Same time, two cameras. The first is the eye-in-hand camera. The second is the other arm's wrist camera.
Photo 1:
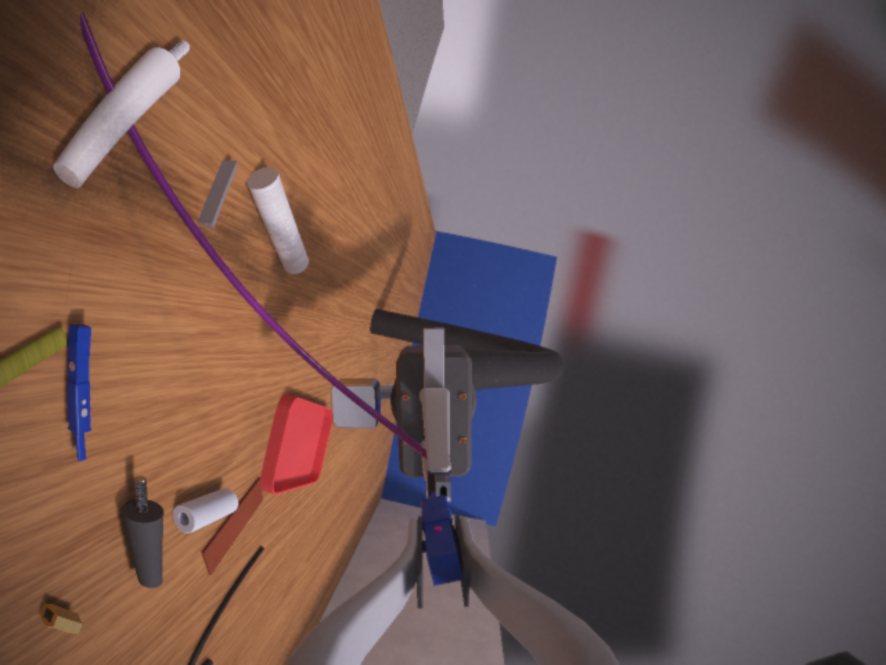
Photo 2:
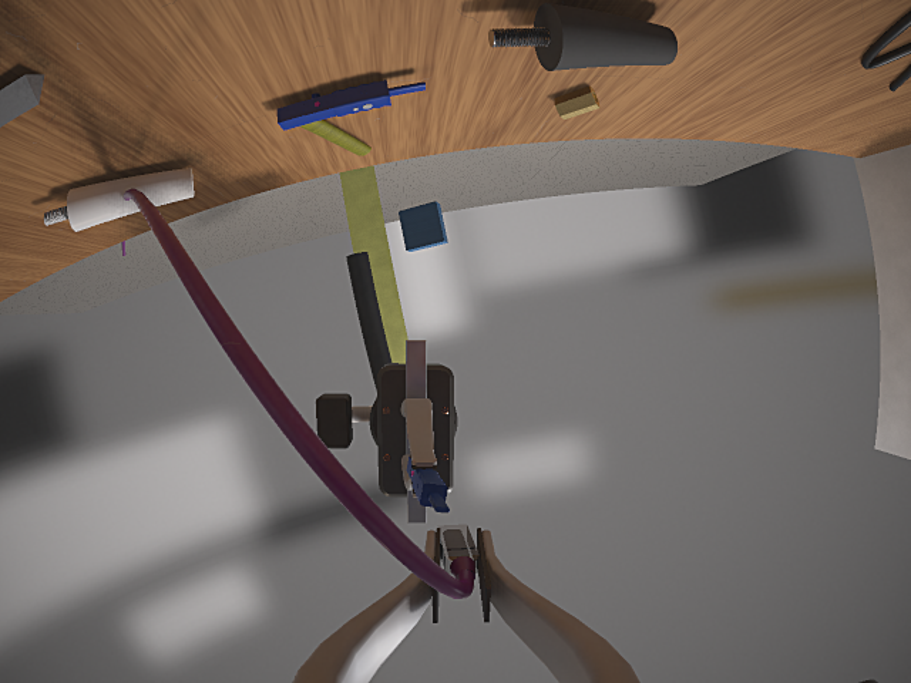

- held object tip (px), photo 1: (433, 497)
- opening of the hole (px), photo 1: (443, 492)
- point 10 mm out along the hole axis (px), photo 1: (444, 500)
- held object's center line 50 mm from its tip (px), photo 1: (441, 542)
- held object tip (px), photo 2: (442, 509)
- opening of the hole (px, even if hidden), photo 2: (452, 533)
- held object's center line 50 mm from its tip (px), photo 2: (421, 474)
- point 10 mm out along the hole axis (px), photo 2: (449, 522)
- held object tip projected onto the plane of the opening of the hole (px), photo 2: (445, 522)
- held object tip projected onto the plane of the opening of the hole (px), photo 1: (433, 487)

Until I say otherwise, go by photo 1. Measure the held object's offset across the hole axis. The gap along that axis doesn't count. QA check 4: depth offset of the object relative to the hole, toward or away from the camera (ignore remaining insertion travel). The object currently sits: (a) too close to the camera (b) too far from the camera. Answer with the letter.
a

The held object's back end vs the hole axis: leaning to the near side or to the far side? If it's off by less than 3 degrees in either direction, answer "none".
near side

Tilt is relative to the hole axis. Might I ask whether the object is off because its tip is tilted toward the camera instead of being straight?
No

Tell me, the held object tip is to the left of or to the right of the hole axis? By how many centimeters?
left, 0.4 cm

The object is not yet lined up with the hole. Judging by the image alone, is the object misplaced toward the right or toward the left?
Toward the left

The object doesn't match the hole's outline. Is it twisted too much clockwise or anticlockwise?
anticlockwise

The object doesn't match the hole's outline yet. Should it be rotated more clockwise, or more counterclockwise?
It should be rotated more clockwise.

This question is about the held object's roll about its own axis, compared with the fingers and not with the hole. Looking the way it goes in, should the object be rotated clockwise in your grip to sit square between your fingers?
Yes

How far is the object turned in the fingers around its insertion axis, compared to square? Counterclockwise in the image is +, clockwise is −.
10.6°
